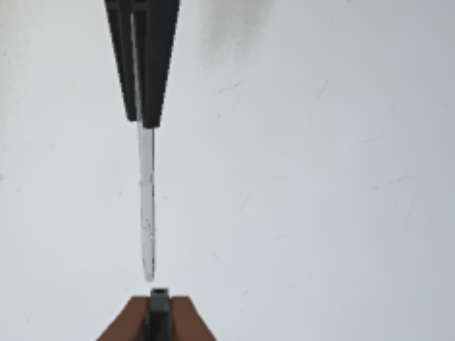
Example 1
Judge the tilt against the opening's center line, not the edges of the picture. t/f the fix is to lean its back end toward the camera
false
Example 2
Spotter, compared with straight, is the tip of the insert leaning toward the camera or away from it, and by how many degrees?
Away from the camera, 16°
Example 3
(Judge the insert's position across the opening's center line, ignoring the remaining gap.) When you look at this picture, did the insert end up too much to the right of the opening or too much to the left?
left
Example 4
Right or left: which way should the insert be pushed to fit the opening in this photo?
It should be pushed to the right.
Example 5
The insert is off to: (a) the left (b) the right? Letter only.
a
